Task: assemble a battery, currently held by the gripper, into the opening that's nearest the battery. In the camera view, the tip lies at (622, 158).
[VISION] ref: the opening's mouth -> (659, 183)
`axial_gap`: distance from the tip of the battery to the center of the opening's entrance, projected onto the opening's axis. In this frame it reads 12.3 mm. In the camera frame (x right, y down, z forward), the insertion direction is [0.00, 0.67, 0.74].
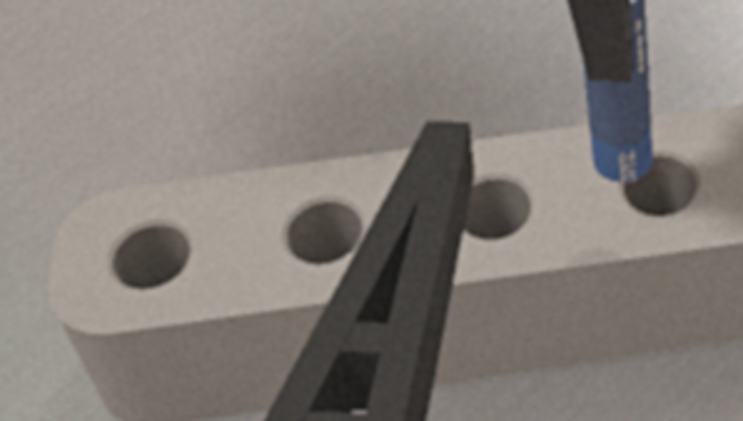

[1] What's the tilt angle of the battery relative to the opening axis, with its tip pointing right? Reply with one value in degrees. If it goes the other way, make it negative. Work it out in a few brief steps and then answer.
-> Tip at (622, 158)
20 mm back along its center line: (617, 85)
If it were straight, that would be at (617, 85)
The difference has a component of 0.0 px right
At about 6.18 px/mm, that's 0.0 / 6.18 = 0.0 mm
Its back end leans asin(0.0 / 20) = 0° that way
Answer: 0
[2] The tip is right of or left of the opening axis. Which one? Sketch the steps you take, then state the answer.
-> Tip at (622, 158), opening at (659, 183)
Gap along the axis ≈ 12.3 mm
Pushed straight in, it lands at (625, 200)
Its miss has a component of 34.6 px left
Scale that way ≈ 5.67 px/mm
Offset = 34.6 / 5.67 = 6.1 mm
Answer: left
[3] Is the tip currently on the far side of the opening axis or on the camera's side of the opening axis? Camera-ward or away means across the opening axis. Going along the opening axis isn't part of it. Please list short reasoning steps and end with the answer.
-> Tip at (622, 158), opening at (659, 183)
Gap along the axis ≈ 12.3 mm
Pushed straight in, it lands at (625, 200)
Its miss has a component of 15.0 px towards the camera
Scale that way ≈ 4.64 px/mm
Offset = 15.0 / 4.64 = 3.2 mm
Answer: camera's side
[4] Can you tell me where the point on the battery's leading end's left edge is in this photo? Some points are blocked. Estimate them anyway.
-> (593, 160)
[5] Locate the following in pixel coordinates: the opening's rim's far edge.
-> (657, 153)
